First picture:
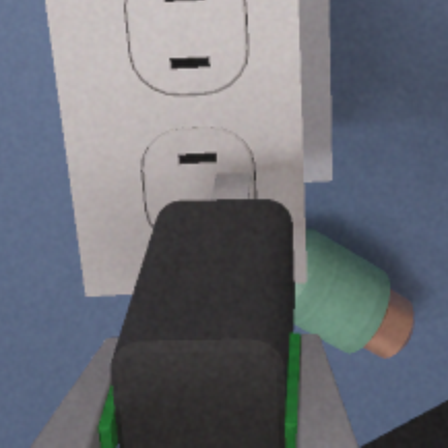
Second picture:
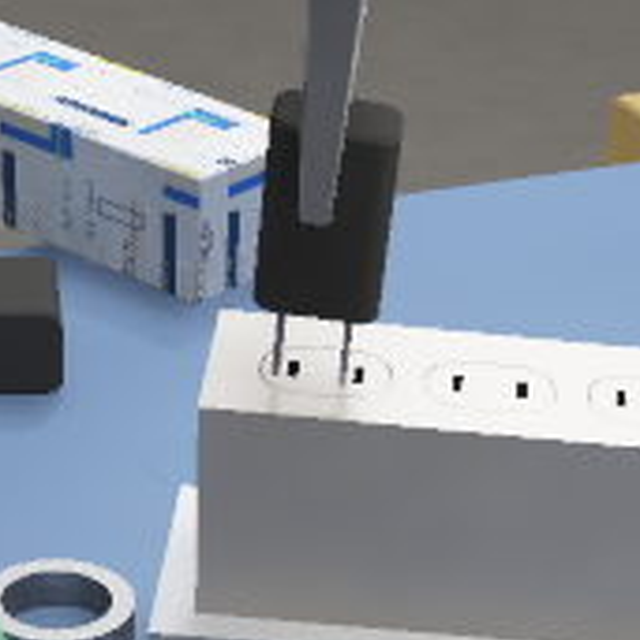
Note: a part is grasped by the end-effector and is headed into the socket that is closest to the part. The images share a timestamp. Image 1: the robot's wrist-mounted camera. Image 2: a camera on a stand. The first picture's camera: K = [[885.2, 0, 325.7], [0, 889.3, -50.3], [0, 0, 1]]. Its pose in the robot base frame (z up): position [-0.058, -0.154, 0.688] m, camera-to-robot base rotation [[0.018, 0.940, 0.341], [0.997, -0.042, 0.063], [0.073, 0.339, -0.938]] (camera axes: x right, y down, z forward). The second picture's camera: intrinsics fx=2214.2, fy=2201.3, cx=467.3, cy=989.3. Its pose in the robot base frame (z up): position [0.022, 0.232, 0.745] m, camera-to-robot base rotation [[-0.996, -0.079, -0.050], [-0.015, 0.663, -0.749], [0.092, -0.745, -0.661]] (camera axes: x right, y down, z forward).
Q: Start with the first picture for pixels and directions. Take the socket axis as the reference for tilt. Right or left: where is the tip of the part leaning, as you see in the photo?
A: right

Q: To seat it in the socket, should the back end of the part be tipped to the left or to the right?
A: right

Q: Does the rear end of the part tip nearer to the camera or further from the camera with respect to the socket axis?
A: Nearer

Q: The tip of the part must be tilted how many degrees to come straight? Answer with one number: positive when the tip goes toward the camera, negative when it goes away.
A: +3°

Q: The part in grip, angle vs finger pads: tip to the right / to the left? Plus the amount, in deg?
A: 0°

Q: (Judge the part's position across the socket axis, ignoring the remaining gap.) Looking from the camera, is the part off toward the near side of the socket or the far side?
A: Far side
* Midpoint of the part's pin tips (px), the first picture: [235, 206]
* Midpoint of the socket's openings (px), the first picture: [199, 188]
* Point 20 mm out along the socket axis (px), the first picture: [192, 260]
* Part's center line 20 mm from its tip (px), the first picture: [223, 276]
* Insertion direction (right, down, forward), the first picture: [-0.07, -0.34, 0.94]
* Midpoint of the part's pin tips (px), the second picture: [309, 375]
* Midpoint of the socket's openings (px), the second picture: [326, 371]
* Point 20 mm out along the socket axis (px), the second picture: [331, 273]
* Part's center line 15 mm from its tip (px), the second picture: [317, 299]
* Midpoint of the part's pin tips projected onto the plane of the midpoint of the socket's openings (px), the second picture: [308, 385]
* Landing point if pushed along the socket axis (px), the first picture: [236, 199]

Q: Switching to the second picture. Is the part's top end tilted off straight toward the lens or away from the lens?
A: Away from the lens, 4 degrees.

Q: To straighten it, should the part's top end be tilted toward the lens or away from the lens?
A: Toward the lens, 4 degrees.
